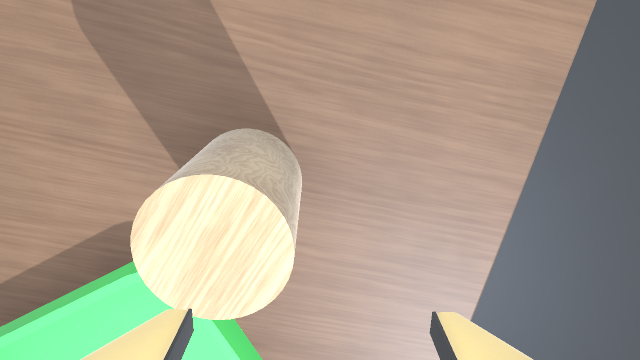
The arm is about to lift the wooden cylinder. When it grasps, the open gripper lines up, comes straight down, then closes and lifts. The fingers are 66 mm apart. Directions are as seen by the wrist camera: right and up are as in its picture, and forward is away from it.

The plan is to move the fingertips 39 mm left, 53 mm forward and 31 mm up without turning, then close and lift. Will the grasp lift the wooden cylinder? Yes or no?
Yes
